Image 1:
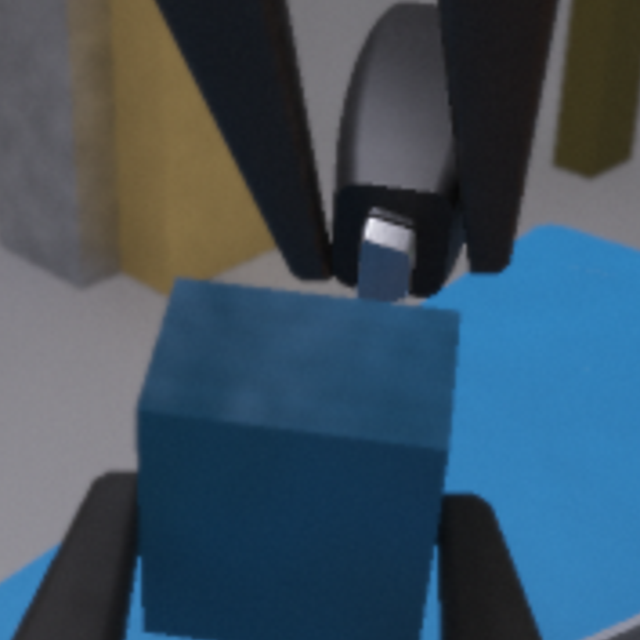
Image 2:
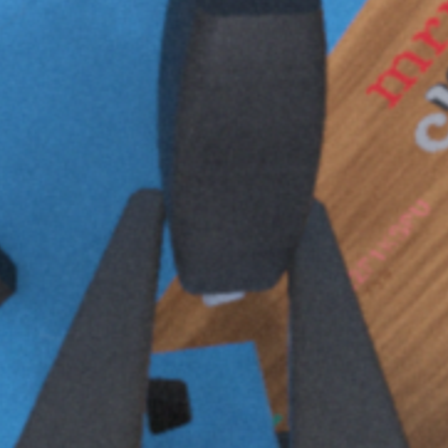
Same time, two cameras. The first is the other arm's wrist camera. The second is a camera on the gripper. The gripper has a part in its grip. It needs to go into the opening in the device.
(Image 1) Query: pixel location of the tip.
(384, 274)
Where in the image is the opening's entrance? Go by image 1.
(284, 439)
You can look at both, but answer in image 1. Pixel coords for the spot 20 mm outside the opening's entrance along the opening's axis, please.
(308, 317)
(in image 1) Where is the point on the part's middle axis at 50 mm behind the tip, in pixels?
(429, 63)
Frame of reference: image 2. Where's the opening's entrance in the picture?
(167, 403)
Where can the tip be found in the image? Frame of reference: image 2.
(220, 278)
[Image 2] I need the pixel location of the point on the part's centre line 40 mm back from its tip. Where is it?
(242, 62)
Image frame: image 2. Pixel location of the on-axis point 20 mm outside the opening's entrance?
(167, 328)
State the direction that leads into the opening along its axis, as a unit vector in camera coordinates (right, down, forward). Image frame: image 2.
[-0.02, 0.76, 0.65]
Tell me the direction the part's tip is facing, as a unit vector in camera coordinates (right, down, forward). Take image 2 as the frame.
[-0.06, 0.77, 0.63]
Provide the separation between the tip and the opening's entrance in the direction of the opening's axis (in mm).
29.8 mm
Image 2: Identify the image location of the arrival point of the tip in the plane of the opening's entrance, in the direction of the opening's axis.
(215, 395)
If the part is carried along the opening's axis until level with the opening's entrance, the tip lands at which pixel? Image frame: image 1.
(358, 451)
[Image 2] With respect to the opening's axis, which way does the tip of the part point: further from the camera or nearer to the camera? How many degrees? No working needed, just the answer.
nearer, 1.3°
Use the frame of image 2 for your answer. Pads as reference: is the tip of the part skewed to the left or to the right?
left
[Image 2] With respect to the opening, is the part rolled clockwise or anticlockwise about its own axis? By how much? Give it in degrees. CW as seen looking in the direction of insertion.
clockwise, 0.5°
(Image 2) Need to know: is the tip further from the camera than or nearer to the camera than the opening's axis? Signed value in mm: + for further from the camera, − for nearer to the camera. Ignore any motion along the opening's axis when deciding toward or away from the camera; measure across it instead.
1.6
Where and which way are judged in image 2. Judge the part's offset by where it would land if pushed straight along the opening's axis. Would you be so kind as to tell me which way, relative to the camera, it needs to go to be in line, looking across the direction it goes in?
Toward the camera
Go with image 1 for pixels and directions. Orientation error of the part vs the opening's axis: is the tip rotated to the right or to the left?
left
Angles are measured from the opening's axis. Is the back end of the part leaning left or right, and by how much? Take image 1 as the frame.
Right, 2.4°
